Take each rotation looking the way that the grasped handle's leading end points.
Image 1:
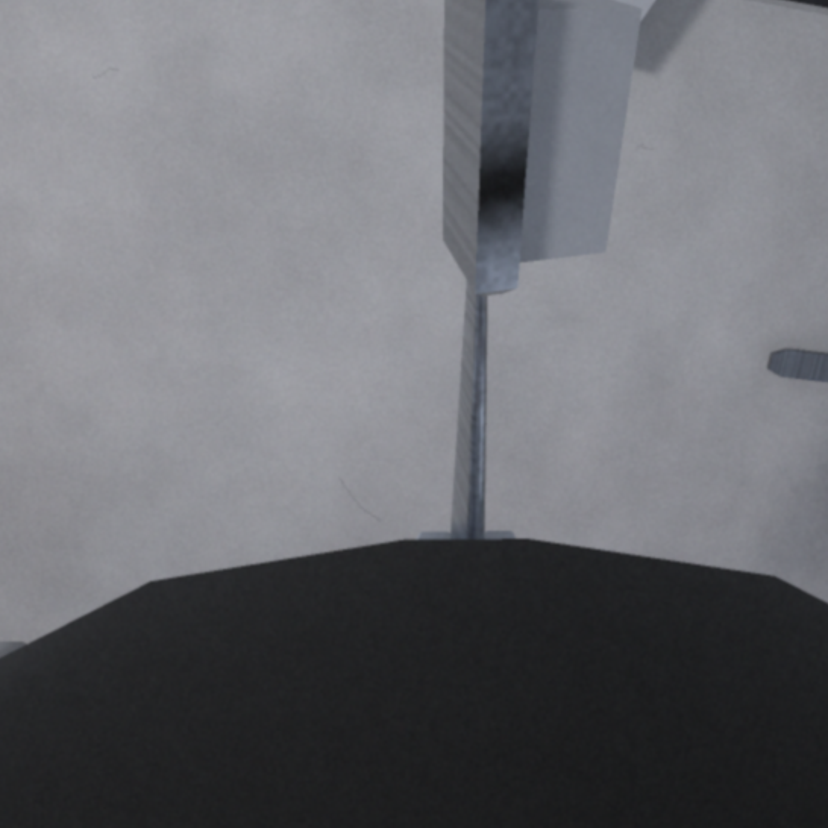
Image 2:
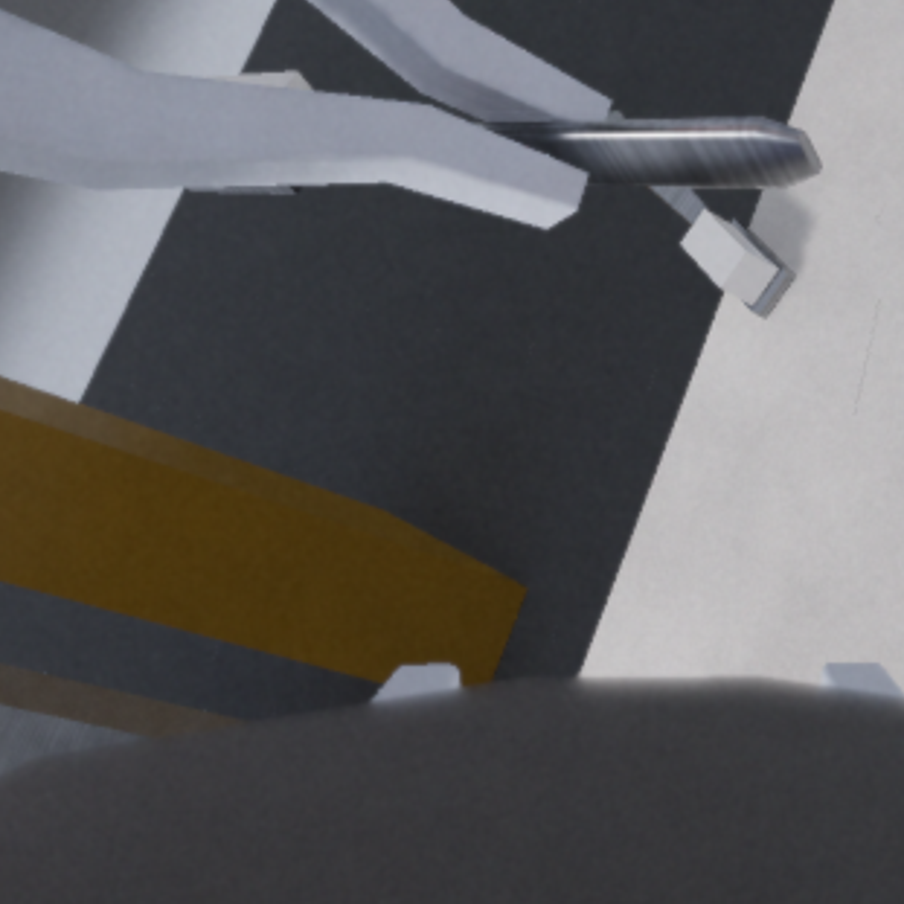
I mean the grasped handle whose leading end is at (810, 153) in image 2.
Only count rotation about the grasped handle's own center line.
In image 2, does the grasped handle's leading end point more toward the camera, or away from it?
Toward
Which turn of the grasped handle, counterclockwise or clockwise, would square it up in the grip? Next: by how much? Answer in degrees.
17° clockwise
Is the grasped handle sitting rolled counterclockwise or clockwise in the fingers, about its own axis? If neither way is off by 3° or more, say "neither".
Counterclockwise
